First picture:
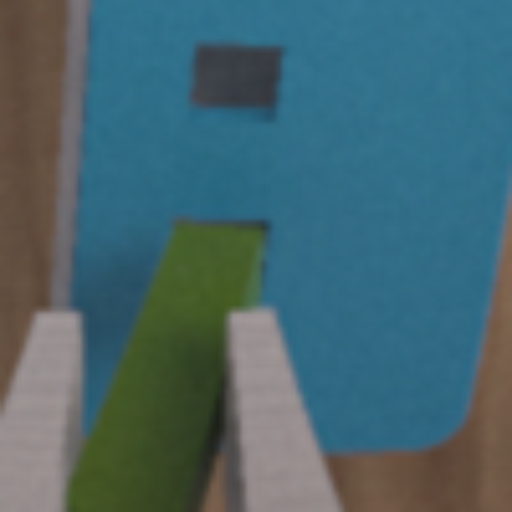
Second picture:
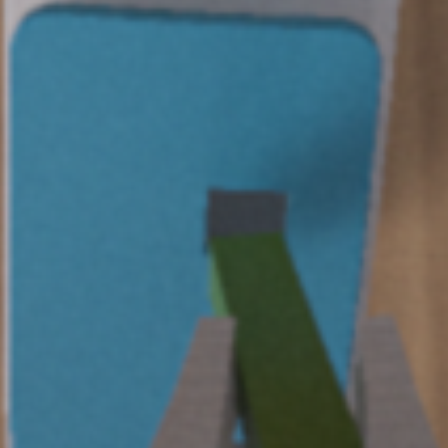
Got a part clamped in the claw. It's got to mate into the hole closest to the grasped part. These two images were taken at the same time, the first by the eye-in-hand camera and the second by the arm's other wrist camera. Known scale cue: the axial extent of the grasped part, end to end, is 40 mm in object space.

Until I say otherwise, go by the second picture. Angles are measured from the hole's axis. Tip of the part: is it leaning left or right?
Left.
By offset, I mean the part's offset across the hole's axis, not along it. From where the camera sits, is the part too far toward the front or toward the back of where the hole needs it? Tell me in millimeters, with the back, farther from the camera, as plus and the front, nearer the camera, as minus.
+2.6 mm
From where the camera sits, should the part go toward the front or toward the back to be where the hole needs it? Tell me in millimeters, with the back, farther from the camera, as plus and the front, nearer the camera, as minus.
-2.6 mm
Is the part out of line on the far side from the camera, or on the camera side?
On the far side from the camera, 2.6 mm.
